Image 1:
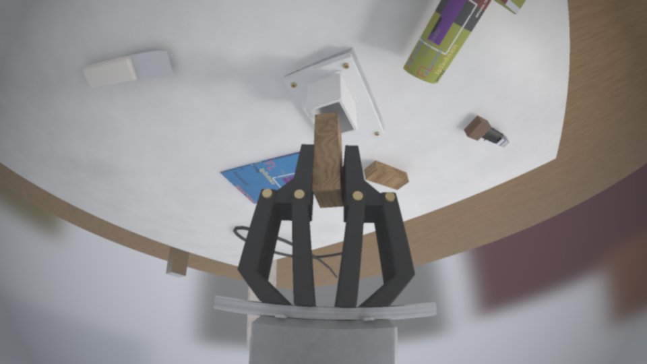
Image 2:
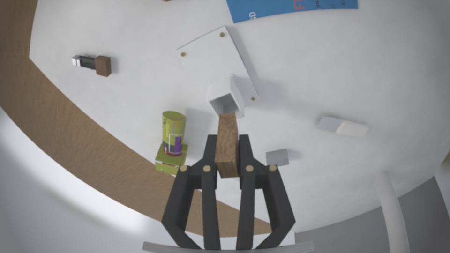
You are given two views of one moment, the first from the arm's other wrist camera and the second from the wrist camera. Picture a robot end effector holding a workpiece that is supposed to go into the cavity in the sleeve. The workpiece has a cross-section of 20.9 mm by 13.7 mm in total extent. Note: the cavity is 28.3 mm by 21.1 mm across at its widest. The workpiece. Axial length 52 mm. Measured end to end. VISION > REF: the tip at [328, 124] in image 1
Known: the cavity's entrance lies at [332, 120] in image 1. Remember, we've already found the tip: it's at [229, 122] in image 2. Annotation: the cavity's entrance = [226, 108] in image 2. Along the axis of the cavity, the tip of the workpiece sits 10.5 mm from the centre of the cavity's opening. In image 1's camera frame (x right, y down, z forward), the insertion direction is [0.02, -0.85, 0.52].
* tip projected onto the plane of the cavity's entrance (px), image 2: [229, 114]

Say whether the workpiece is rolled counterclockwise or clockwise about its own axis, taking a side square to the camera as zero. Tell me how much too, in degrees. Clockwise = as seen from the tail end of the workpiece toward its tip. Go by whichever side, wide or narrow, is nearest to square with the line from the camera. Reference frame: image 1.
counterclockwise, 8°
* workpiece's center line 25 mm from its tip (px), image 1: [329, 156]

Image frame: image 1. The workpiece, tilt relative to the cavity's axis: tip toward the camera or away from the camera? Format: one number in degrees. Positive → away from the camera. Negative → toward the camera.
-2

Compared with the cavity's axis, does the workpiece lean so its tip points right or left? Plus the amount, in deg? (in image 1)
left, 1°
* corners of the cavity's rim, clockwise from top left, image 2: [209, 101], [230, 92], [242, 115], [222, 122]
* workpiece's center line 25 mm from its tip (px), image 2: [228, 142]

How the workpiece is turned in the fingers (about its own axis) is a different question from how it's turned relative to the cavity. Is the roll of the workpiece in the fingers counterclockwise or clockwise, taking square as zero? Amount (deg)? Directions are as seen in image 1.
counterclockwise, 9°

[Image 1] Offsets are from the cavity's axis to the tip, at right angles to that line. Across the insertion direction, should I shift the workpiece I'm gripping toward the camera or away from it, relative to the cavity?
I should shift it away from the camera.

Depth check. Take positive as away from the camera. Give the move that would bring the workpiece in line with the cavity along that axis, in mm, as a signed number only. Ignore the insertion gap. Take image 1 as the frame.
+7

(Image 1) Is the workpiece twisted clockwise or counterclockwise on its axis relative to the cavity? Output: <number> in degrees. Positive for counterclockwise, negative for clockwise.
-15

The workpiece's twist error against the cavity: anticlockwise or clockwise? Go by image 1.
The twist error is clockwise.
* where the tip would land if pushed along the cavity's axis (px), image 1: [328, 113]
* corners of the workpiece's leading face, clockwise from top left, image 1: [315, 114], [336, 112], [340, 133], [321, 135]
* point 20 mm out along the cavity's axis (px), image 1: [332, 142]
